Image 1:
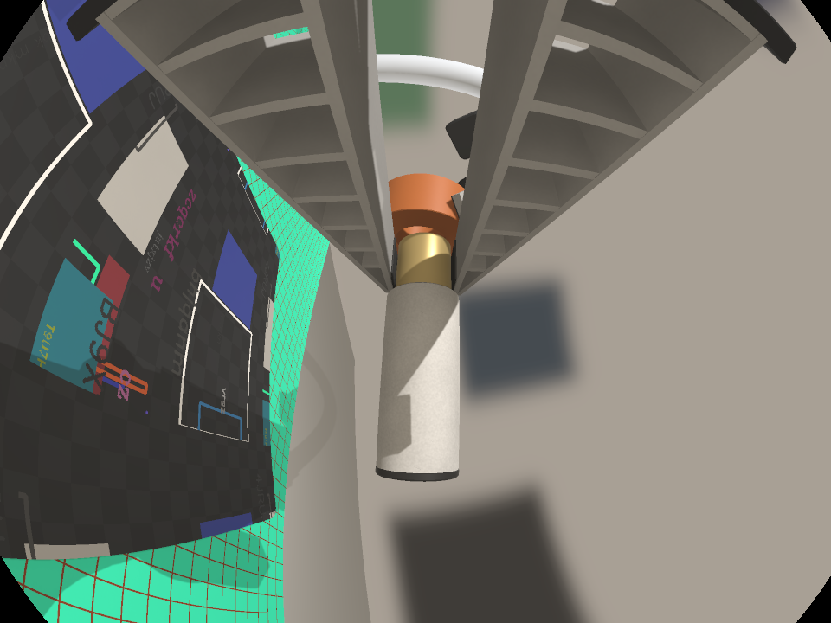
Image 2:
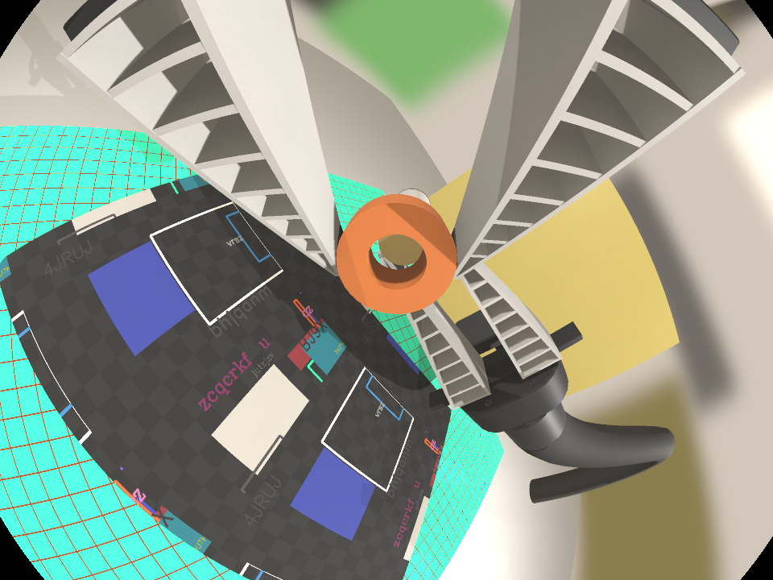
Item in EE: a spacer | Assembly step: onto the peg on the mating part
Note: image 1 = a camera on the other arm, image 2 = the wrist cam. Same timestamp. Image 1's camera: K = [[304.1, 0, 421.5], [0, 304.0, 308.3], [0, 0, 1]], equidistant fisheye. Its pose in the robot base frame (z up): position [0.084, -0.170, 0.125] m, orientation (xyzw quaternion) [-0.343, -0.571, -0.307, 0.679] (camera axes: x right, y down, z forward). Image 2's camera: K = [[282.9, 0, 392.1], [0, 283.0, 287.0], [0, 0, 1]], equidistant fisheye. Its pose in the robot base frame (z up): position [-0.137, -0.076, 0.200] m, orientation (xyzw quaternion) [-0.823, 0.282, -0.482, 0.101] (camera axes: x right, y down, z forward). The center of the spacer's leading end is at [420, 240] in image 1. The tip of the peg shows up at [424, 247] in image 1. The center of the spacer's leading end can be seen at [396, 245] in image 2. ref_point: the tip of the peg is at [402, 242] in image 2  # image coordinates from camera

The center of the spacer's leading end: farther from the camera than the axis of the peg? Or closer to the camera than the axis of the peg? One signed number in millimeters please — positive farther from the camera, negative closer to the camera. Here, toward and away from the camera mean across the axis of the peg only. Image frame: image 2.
0.6

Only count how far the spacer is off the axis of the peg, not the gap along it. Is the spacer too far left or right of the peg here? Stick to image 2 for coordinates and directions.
left

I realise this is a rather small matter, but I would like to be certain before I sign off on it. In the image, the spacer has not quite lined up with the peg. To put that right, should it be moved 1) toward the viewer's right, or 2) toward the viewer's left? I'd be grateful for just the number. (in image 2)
1
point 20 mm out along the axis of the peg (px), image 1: [425, 214]
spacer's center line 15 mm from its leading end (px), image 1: [423, 214]
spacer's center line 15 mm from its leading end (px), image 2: [396, 258]
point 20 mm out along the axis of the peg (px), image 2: [398, 257]
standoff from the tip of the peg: 5.0 mm
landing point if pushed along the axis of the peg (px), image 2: [397, 242]
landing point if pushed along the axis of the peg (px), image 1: [420, 249]

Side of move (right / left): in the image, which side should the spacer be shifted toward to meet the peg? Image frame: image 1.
Right

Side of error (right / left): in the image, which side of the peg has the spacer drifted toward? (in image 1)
Left
